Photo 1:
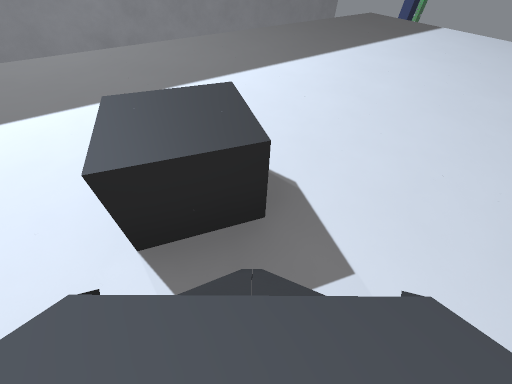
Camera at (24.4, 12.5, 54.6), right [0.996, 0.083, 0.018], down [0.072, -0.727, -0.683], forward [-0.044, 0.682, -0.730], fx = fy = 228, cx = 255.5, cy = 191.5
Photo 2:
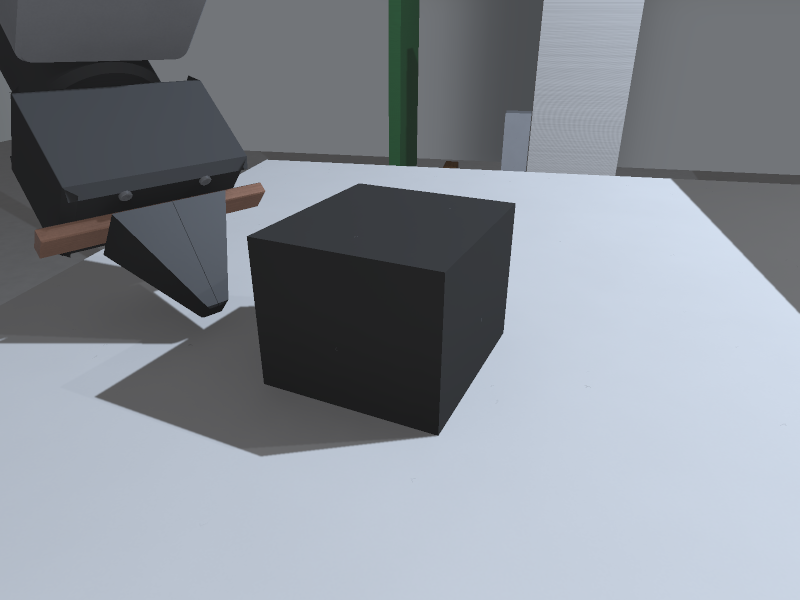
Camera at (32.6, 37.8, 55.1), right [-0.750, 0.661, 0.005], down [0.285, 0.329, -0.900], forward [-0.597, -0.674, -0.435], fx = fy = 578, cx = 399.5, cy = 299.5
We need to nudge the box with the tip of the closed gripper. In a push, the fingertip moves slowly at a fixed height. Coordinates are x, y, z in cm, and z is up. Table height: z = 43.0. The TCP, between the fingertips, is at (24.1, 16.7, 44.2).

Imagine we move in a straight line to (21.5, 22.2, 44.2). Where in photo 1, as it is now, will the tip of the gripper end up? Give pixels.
(218, 188)

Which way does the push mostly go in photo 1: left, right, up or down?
up

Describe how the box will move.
It slides, and turns counterclockwise by about 10° (seen from above).
